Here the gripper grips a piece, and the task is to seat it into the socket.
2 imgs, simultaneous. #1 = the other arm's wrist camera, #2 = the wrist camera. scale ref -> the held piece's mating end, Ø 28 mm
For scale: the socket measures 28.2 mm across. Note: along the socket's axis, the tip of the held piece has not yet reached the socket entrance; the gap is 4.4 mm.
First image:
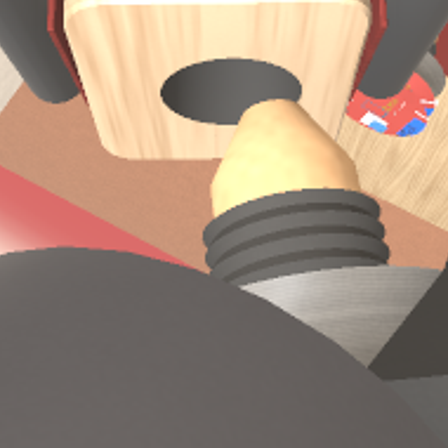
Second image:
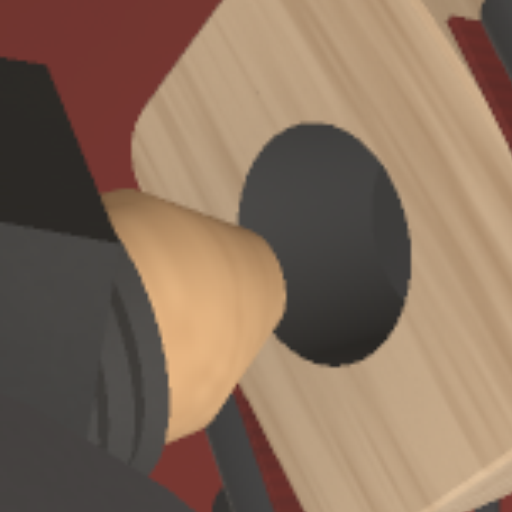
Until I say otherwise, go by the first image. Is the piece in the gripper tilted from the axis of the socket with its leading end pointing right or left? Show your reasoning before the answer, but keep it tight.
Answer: Leading end at (271, 115)
30 mm back along its center line: (296, 257)
If it were straight, that would be at (278, 261)
The difference has a component of 18.5 px right
At about 5.46 px/mm, that's 18.5 / 5.46 = 3.4 mm
Its rear end leans asin(3.4 / 30) = 7° that way, so its leading end points left
Final answer: left
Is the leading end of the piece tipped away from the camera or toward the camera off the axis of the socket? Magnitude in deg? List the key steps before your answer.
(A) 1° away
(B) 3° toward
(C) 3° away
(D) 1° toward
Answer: If it were straight, the piece would be seen about 64° from end-on
It's seen about 61° from end-on
Its rear end leans 64 - 61 = 3° toward the camera, so its leading end points away from the camera
Final answer: C
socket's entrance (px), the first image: (231, 94)
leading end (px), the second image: (250, 280)
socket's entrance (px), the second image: (318, 245)
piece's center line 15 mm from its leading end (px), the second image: (145, 314)
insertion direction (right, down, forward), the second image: [0.73, -0.18, 0.67]
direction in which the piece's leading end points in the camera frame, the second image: [0.75, -0.28, 0.60]
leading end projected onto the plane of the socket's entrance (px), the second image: (278, 275)
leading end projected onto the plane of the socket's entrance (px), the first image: (271, 96)
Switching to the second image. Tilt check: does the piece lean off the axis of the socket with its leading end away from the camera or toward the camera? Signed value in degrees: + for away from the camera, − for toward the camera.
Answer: -4
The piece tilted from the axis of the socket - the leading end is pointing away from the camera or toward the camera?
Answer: toward
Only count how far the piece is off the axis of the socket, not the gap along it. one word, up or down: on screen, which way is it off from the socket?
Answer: down
